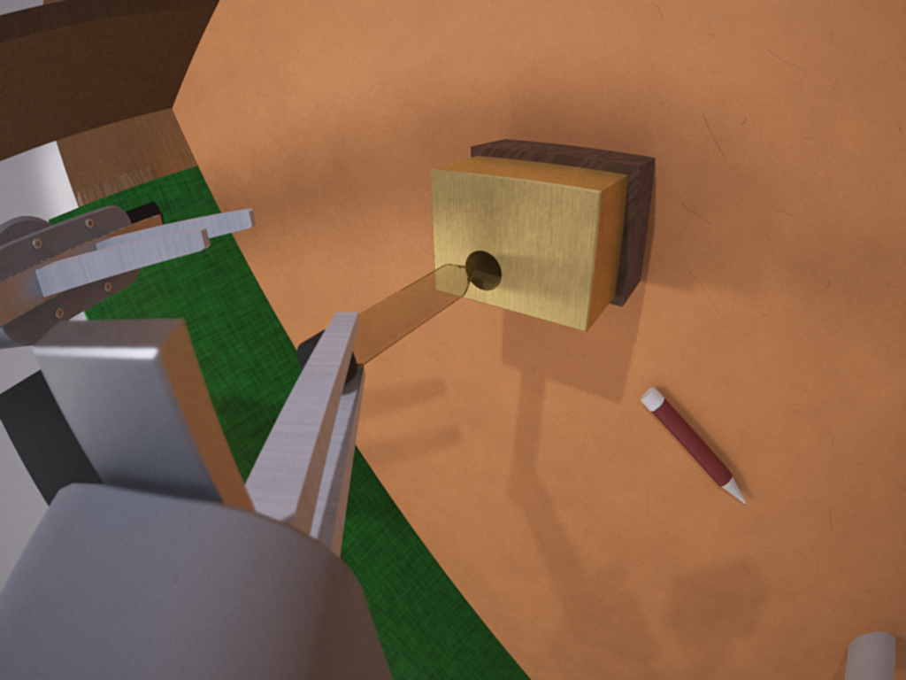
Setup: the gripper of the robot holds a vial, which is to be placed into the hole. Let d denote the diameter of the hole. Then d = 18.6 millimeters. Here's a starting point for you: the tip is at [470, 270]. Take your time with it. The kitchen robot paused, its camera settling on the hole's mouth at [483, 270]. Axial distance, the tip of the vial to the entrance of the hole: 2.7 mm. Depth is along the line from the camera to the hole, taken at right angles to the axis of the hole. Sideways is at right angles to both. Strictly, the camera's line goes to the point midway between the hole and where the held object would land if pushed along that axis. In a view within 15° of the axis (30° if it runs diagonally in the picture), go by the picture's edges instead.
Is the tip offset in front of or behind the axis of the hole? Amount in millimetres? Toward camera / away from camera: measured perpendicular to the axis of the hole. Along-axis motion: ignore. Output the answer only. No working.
4 mm behind
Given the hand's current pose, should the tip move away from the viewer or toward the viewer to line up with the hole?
toward
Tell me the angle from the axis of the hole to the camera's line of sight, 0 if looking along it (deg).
38
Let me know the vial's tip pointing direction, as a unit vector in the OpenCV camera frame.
[0.56, -0.44, 0.70]
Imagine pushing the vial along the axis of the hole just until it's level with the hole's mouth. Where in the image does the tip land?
[473, 268]
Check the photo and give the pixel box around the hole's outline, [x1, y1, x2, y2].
[465, 250, 501, 290]
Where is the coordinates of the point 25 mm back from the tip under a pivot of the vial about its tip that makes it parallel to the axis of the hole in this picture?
[436, 291]
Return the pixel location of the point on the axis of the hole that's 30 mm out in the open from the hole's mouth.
[443, 296]
